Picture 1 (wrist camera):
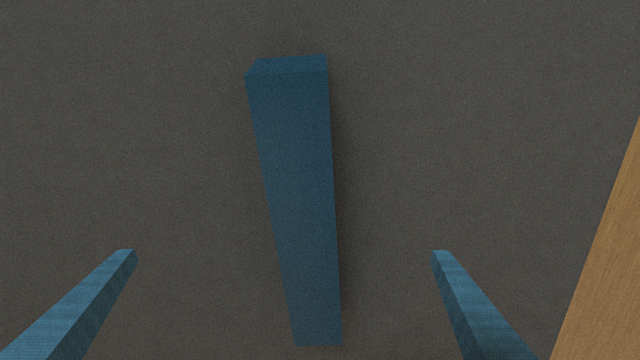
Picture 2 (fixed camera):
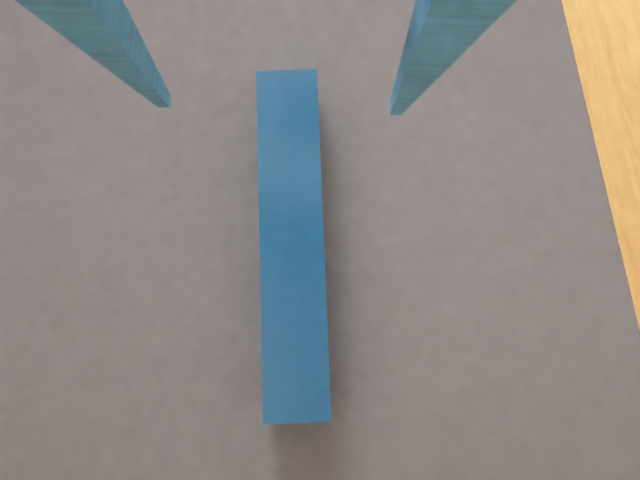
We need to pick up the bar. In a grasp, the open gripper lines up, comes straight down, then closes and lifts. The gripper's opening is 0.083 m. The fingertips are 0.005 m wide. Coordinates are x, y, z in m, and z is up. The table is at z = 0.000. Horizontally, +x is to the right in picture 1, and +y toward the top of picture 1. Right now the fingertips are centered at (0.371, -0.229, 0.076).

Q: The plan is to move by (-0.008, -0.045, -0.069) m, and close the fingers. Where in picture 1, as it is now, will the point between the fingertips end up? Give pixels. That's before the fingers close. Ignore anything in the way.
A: (286, 223)

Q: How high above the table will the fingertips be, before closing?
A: 0.006 m

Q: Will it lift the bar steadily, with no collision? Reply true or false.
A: true
